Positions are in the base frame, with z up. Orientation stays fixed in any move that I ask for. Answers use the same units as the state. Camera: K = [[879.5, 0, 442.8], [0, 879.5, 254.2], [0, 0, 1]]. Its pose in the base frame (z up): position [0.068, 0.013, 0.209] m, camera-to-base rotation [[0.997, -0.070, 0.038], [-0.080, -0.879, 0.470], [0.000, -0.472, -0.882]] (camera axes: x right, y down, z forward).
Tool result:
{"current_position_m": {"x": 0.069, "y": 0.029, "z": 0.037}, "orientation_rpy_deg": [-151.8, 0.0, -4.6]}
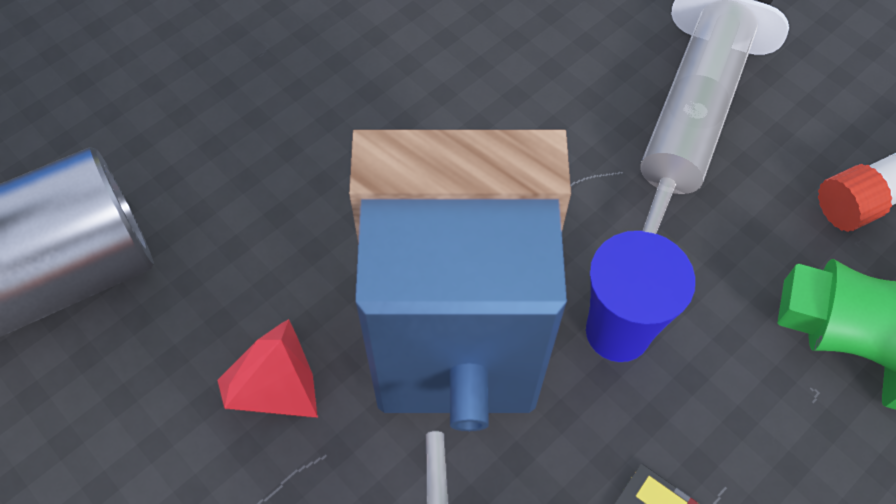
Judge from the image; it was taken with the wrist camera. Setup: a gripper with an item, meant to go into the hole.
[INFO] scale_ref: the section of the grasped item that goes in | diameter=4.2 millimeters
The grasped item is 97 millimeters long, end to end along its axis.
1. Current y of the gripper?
0.029
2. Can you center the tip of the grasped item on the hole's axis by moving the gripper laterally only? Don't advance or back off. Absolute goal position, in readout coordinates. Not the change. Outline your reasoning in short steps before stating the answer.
Now at {"x": 0.069, "y": 0.029, "z": 0.037}
Move by {"x": 0.007, "y": -0.001, "z": -0.002}
x: 0.069 + 0.007 = 0.076
y: 0.029 - 0.001 = 0.028
z: 0.037 - 0.002 = 0.035
So: {"x": 0.076, "y": 0.028, "z": 0.035}
